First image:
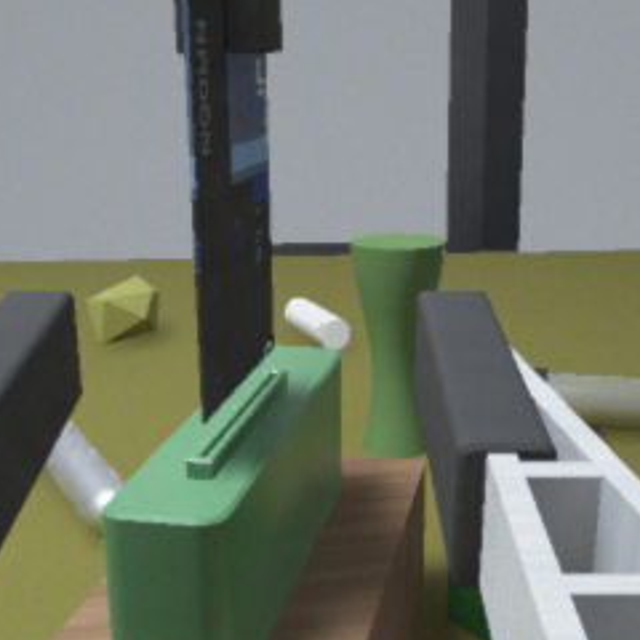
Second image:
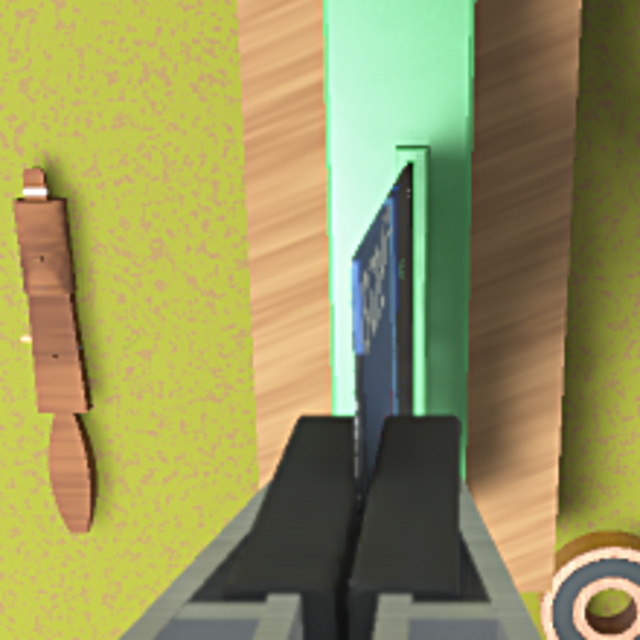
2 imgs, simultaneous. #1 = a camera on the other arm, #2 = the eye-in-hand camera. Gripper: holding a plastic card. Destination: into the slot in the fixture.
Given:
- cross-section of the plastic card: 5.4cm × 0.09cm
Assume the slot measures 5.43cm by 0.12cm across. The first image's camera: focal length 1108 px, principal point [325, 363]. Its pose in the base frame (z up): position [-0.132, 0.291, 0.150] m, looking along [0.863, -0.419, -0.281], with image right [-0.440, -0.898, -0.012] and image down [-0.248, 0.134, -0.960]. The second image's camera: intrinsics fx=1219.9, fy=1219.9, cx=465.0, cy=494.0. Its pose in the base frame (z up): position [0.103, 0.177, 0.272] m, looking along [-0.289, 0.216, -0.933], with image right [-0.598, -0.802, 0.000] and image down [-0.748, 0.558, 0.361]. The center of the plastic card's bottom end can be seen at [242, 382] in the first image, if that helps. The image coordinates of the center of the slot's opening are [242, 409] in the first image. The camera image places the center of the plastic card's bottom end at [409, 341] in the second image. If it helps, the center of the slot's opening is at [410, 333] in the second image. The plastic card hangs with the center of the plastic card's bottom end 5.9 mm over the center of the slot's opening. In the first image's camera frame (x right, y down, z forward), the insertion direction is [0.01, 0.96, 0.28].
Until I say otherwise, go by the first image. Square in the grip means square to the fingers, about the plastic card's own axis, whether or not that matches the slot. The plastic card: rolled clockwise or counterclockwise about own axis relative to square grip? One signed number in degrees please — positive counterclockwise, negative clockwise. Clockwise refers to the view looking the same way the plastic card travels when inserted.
0.0
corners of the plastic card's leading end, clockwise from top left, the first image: [269, 350], [273, 350], [208, 421], [203, 421]
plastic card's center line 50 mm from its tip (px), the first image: [233, 133]
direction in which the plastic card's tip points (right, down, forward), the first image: [0.02, 0.96, 0.27]
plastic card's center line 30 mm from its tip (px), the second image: [398, 392]
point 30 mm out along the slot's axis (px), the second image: [401, 384]
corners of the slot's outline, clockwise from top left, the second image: [407, 168], [415, 168], [414, 483], [406, 483]
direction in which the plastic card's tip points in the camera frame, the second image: [0.01, -0.35, 0.94]
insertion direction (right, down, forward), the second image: [0.00, -0.36, 0.93]
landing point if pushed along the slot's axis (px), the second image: [411, 332]
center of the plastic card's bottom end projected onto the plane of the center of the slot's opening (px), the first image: [243, 409]
